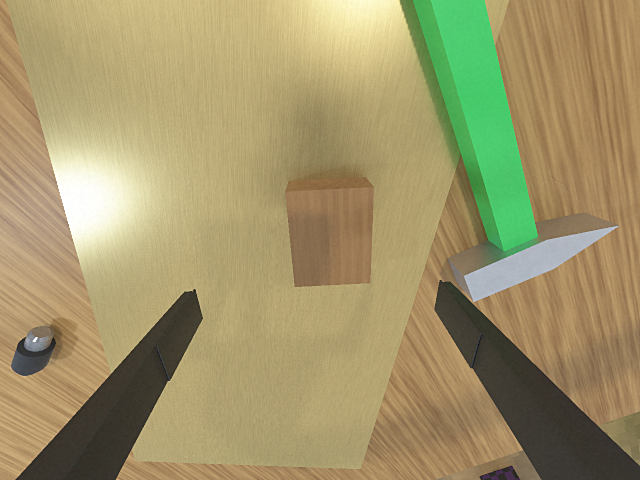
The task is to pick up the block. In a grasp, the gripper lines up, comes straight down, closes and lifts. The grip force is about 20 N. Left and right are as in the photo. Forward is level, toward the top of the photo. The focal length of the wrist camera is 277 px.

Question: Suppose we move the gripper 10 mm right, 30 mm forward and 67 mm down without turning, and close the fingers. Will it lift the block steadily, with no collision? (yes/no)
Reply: yes
